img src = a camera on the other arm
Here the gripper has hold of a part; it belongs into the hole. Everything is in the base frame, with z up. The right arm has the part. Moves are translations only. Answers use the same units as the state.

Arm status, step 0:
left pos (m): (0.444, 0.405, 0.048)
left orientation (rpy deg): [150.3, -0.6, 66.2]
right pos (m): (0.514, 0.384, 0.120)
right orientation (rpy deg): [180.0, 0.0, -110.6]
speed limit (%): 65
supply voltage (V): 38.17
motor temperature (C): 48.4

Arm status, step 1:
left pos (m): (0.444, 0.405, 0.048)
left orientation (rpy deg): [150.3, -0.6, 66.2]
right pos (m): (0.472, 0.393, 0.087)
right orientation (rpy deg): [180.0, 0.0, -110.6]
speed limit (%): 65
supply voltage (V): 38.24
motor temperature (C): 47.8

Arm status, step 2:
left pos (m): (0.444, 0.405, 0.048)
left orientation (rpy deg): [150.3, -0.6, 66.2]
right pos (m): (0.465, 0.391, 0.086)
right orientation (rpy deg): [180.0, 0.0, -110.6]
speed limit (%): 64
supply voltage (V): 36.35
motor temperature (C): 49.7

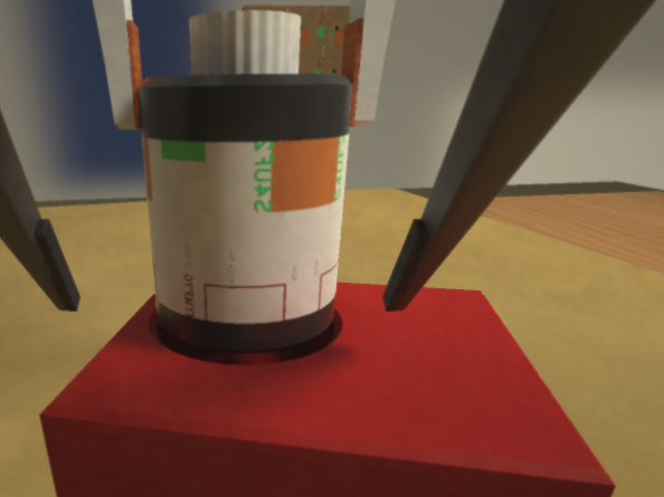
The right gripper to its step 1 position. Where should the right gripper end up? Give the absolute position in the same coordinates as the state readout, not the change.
(0.472, 0.393, 0.087)

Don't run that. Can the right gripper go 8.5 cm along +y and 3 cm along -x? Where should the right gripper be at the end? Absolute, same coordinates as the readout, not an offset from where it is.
(0.435, 0.476, 0.086)
